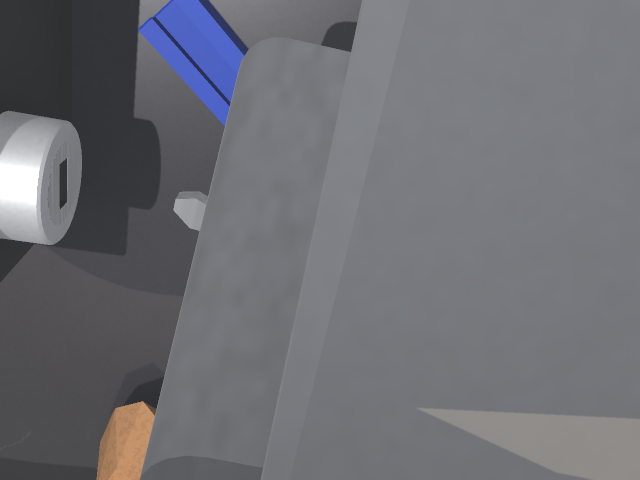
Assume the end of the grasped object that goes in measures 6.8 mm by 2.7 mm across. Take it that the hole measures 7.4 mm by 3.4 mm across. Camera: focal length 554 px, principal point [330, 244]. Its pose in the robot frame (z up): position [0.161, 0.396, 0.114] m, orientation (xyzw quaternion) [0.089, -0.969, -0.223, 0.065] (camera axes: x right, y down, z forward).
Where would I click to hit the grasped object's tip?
[176, 200]

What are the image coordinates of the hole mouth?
[63, 183]

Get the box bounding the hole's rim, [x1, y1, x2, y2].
[59, 157, 67, 210]

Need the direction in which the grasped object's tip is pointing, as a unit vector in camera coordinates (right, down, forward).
[-0.95, -0.26, -0.15]

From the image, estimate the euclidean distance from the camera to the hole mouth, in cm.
9.4 cm

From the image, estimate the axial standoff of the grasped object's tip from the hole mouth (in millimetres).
17 mm

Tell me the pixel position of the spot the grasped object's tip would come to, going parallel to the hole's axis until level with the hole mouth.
[63, 183]

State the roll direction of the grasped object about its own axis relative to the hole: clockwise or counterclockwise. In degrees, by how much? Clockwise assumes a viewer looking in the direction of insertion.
counterclockwise, 4°

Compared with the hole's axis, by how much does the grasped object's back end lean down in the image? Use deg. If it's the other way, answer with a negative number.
7

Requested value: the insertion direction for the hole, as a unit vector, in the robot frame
[1.00, 0.00, 0.00]

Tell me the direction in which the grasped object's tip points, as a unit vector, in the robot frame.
[0.99, -0.10, -0.07]

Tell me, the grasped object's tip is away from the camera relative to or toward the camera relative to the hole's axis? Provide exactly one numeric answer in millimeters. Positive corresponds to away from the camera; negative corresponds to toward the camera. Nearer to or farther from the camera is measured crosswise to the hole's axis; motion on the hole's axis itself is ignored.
0
